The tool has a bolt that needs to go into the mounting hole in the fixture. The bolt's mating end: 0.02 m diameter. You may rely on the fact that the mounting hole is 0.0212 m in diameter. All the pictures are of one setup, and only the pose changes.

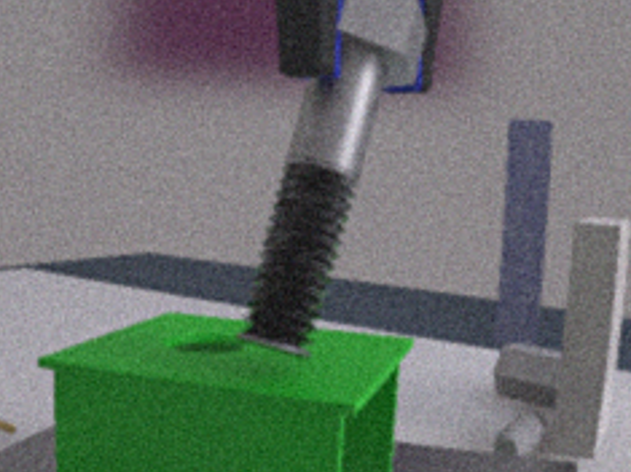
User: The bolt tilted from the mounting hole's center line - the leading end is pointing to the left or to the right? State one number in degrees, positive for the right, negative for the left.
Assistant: -14

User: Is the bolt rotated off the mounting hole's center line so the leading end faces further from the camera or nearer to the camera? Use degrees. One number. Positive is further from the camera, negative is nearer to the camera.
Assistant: -14

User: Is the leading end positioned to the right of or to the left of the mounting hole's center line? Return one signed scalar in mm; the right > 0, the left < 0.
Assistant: 17.3
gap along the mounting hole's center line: 5.6 mm

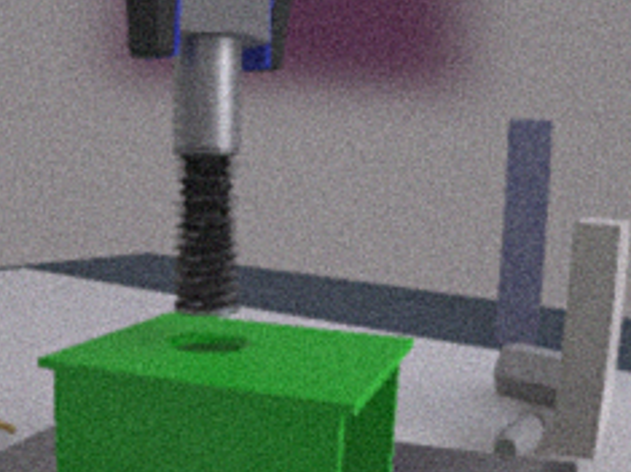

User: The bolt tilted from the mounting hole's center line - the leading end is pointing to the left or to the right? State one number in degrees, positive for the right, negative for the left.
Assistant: 2

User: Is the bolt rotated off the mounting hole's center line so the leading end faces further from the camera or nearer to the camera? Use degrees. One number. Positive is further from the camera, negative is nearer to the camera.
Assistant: -2

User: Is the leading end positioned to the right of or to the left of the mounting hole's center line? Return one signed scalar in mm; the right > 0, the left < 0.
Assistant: -0.4
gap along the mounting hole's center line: 7.5 mm

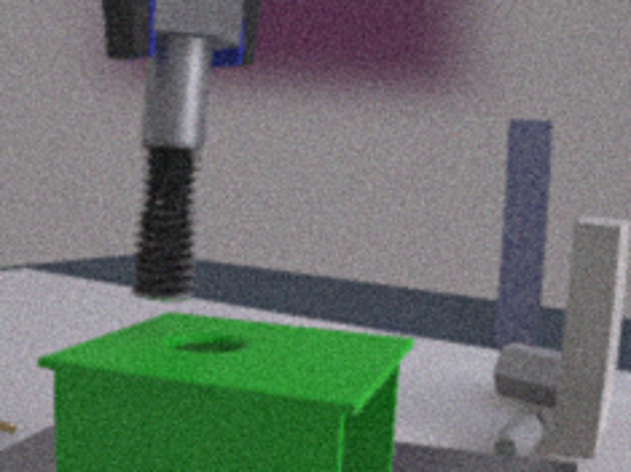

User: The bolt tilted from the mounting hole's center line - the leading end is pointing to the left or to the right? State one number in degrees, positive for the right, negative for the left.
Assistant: -2

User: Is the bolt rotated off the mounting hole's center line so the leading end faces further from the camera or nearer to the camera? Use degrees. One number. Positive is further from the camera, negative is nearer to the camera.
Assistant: -1

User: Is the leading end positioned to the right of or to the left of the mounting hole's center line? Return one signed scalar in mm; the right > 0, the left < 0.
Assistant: -13.6
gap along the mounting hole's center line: 9.3 mm

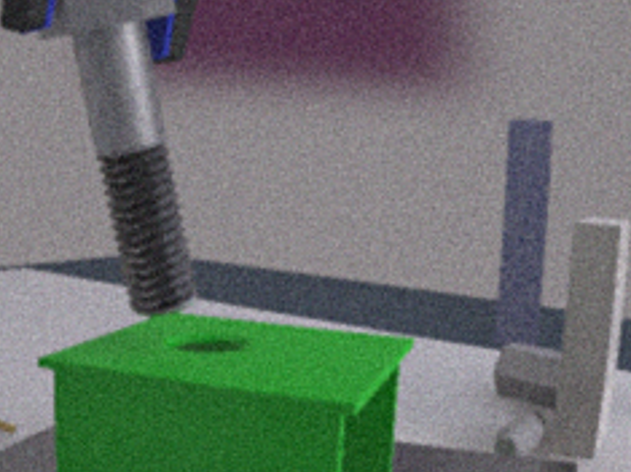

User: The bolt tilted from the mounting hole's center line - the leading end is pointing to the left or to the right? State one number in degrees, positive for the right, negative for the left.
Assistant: 12

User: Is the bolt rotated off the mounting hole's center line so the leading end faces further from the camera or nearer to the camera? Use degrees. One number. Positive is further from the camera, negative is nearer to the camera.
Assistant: 12

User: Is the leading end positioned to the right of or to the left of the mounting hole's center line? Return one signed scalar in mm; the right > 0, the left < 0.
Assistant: -12.2
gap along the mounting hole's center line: 10.7 mm
